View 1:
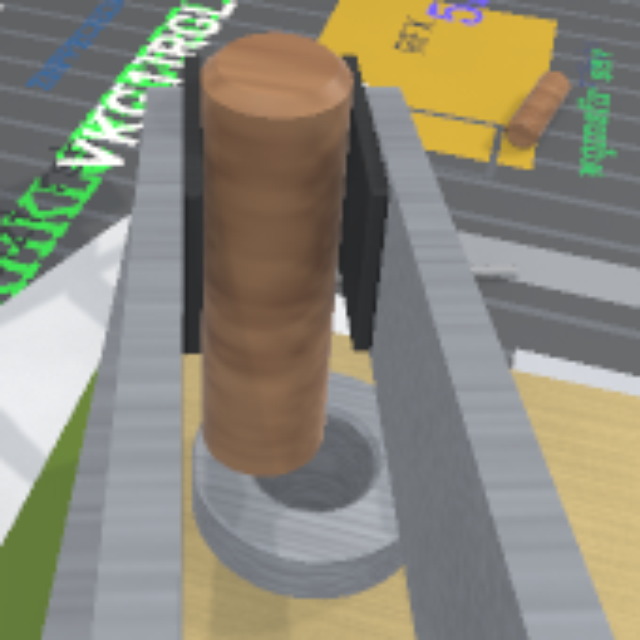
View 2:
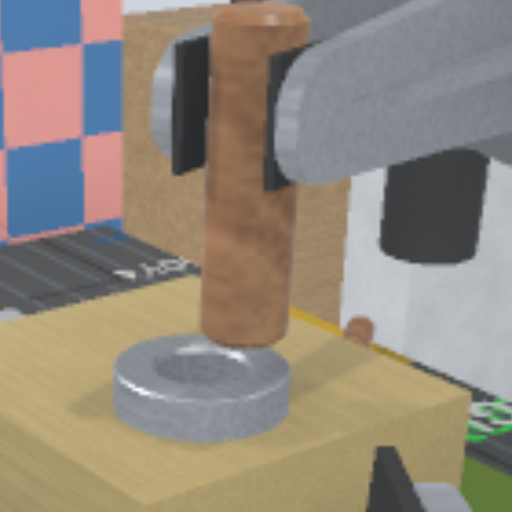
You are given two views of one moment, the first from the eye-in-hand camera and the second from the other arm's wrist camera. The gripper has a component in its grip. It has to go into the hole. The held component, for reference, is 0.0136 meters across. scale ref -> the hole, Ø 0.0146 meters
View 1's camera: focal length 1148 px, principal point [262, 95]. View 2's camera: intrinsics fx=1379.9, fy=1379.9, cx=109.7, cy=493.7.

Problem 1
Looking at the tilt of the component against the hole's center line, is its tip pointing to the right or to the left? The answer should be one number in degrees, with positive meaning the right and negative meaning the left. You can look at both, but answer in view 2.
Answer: -1

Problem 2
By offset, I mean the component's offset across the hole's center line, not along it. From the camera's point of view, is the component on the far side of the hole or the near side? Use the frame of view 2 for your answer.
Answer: The near side

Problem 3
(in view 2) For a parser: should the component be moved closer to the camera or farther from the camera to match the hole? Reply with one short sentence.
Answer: It should be moved farther from the camera.

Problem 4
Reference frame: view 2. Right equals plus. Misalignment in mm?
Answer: 6.2 mm

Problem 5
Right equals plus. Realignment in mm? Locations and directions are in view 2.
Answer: -6.2 mm
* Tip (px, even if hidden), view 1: [262, 434]
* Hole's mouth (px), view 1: [312, 454]
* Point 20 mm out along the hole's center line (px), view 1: [323, 326]
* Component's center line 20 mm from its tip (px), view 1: [267, 301]
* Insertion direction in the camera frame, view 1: [-0.04, 0.85, 0.53]
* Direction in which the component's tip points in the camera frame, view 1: [-0.03, 0.84, 0.54]
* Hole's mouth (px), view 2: [201, 365]
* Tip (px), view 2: [242, 336]
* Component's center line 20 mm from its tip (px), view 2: [250, 209]
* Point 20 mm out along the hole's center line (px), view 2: [205, 241]
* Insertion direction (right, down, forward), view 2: [0.00, 0.88, 0.47]
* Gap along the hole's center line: 5.6 mm
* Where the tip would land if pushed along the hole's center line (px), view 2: [241, 370]
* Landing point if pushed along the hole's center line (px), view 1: [260, 468]

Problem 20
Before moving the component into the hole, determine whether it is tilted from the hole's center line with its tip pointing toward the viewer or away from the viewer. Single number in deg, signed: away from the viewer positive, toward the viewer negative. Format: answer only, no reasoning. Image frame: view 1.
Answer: 1
